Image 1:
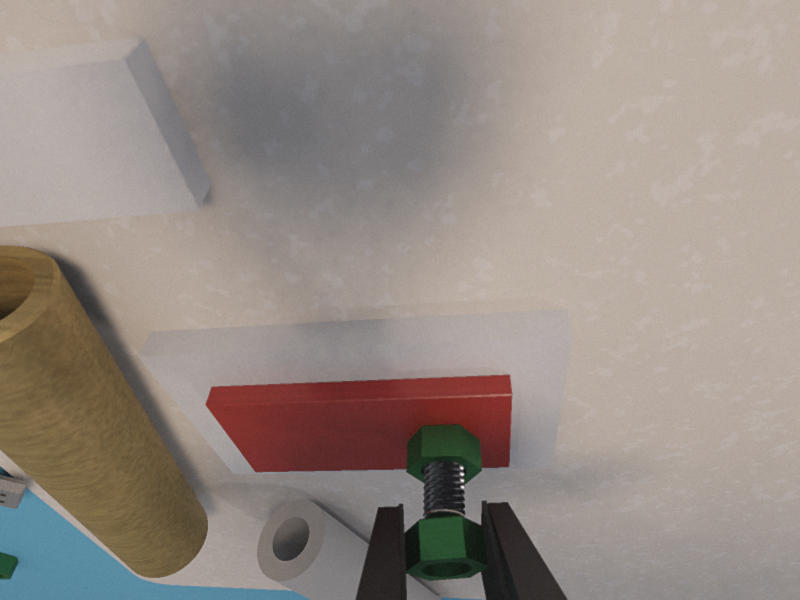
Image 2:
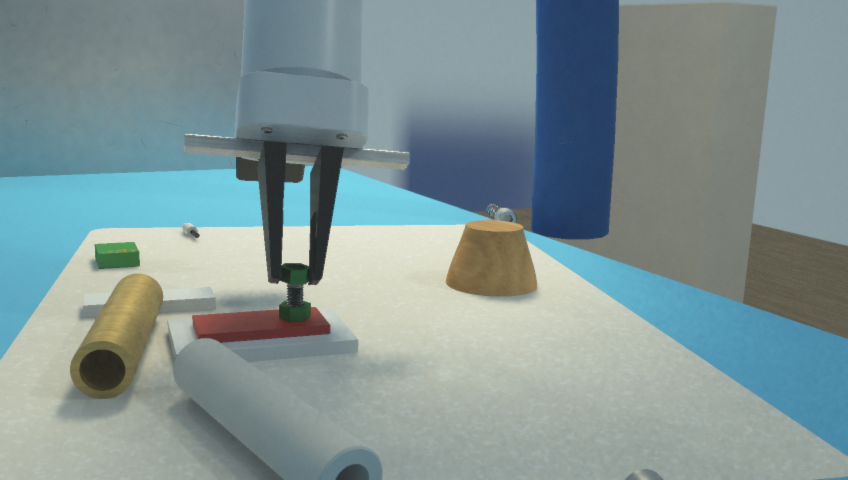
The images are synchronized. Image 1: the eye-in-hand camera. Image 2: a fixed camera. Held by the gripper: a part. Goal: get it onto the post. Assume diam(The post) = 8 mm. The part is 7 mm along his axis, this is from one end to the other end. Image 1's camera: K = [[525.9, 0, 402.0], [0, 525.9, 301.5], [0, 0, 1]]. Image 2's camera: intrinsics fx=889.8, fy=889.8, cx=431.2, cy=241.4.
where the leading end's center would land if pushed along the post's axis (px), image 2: [294, 284]
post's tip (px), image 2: [295, 284]
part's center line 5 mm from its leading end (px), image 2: [295, 270]
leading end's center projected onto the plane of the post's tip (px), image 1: [443, 519]

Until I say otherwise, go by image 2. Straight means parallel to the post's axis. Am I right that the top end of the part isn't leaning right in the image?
No

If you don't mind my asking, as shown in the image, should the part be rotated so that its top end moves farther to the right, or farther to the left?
Its top end should move 4° farther to the left.
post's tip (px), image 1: [444, 520]
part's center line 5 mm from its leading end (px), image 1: [445, 558]
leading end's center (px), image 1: [443, 528]
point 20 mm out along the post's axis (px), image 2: [295, 242]
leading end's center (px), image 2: [294, 280]

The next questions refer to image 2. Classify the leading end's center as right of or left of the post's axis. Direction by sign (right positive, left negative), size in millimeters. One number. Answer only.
0

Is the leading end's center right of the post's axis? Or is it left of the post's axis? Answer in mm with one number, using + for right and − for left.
0
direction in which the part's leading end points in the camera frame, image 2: [-0.11, 0.97, 0.22]
